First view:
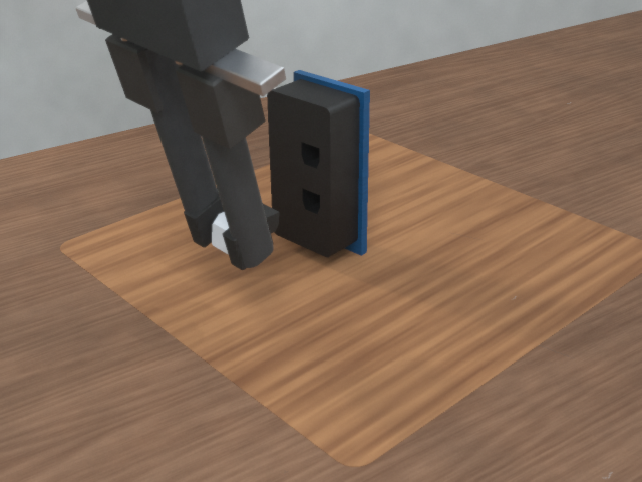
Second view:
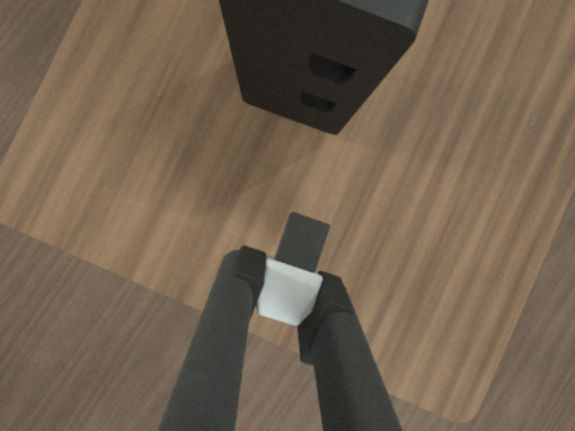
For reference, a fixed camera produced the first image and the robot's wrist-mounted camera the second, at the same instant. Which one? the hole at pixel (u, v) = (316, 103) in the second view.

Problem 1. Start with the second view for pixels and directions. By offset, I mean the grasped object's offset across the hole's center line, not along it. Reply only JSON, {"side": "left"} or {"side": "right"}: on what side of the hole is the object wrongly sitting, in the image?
{"side": "right"}

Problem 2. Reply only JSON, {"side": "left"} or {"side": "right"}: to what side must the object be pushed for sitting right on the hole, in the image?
{"side": "left"}

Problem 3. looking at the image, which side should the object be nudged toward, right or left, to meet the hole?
left

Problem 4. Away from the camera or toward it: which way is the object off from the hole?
toward

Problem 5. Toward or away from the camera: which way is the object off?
Toward the camera

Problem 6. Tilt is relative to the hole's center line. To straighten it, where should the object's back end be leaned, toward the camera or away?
It should be leaned away from the camera.
